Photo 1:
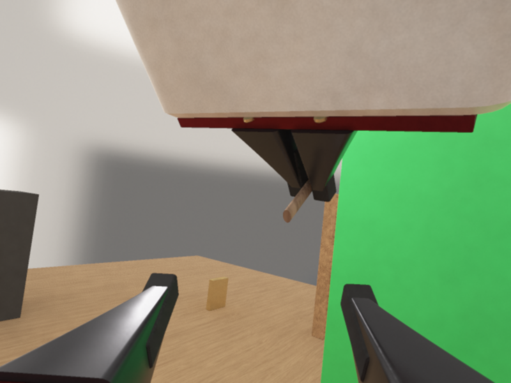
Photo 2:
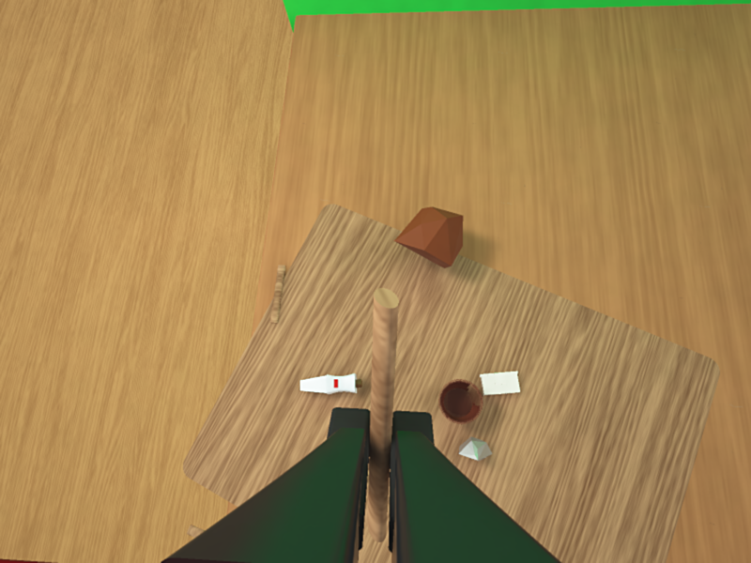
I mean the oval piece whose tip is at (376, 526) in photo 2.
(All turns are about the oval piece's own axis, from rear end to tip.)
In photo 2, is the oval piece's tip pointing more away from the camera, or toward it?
Away

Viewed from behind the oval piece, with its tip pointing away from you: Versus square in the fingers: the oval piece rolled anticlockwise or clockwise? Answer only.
Anticlockwise

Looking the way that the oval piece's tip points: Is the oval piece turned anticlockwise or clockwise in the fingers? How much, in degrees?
16 degrees anticlockwise

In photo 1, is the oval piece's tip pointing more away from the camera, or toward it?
Toward
